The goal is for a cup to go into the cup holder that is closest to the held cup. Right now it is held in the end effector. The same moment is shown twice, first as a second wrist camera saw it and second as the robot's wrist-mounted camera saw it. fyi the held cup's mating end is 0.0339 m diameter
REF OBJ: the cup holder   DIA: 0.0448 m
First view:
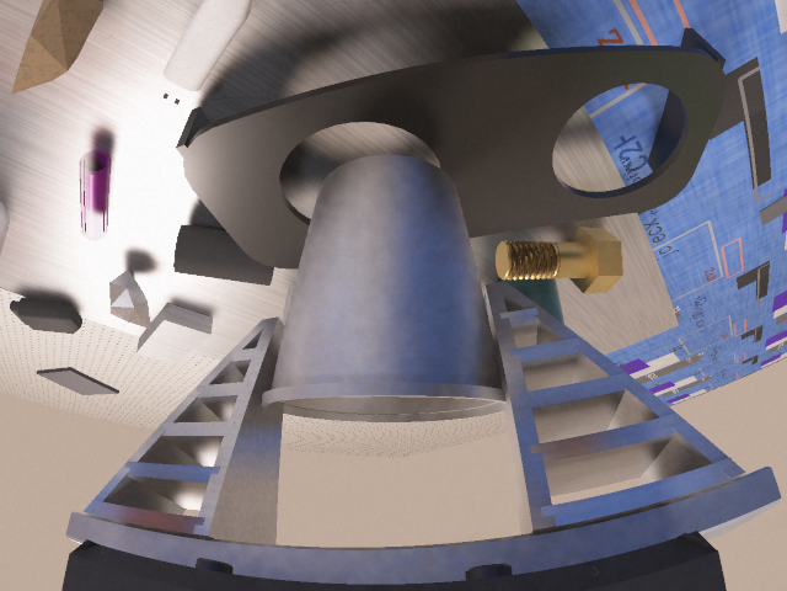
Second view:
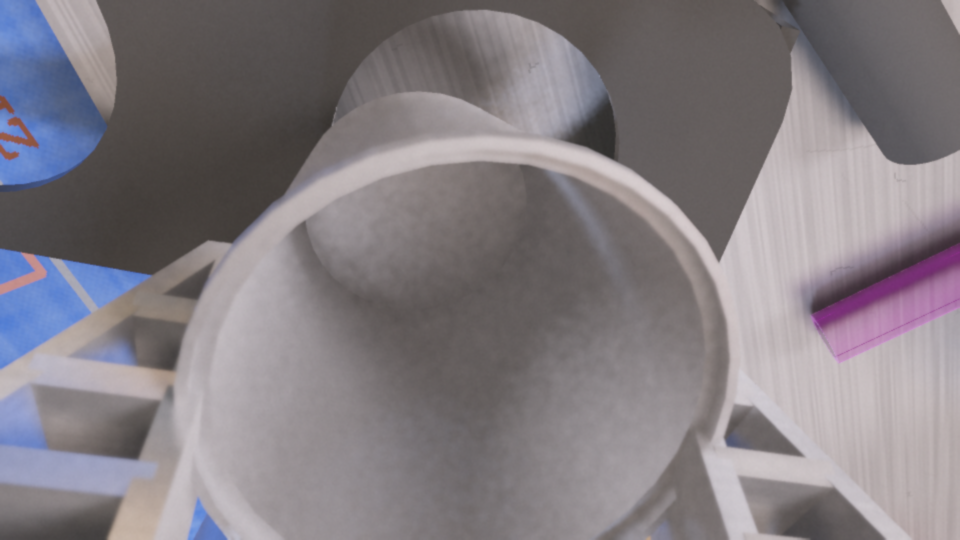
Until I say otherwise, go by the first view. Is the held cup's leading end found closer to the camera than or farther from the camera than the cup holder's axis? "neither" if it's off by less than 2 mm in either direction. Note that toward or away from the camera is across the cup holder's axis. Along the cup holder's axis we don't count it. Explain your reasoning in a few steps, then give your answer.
The first view: leading end at (388, 199), cup holder at (360, 187)
The second view: leading end at (417, 208), cup holder at (475, 158)
Let g be the gap along the axis, d the offset away from the first view's camera, and s the offset to the right in the first view
s ≈ 6.8 mm
In the first view it looks 3.4 mm out along the axis: 0.72 g + 0.7 d - 0.03 s = 3.4
In the second view it looks 6.4 mm out along the axis: 0.38 g - 0.8 d - 0.46 s = 6.4
Solving: g = 11.3 mm, d = -6.5 mm
So: Closer

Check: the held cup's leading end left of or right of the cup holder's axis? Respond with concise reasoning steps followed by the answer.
Leading end at (388, 199), cup holder at (360, 187)
Gap along the axis ≈ 11.3 mm
Pushed straight in, it lands at (385, 168)
Its miss has a component of 25.4 px right
Scale that way ≈ 3.74 px/mm
Offset = 25.4 / 3.74 = 6.8 mm
So: Right

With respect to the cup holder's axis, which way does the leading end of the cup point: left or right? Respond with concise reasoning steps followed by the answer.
Leading end at (388, 199)
50 mm back along its center line: (387, 410)
If it were straight, that would be at (407, 403)
The difference has a component of 19.4 px left
At about 5.16 px/mm, that's 19.4 / 5.16 = 3.8 mm
Its tail end leans asin(3.8 / 50) = 4° that way, so its leading end points right
So: Right

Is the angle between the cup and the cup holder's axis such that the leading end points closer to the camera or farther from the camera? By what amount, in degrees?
Closer, 7°

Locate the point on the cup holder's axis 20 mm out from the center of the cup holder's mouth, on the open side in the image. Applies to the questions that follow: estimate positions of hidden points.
(363, 245)

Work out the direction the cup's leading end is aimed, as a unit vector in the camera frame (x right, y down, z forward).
[0.00, -0.93, 0.37]

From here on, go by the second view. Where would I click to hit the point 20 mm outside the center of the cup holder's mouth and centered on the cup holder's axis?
(481, 215)

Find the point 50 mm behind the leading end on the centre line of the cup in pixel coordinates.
(471, 408)

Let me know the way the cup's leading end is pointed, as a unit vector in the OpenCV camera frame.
[-0.17, -0.42, 0.89]

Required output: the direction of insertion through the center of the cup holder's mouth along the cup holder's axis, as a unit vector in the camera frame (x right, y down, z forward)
[-0.04, -0.51, 0.86]

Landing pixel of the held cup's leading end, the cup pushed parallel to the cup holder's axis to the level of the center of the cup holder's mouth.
(419, 177)

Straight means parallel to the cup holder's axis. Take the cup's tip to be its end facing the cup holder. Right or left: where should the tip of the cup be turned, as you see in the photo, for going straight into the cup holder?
right

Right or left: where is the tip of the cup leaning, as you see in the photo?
left
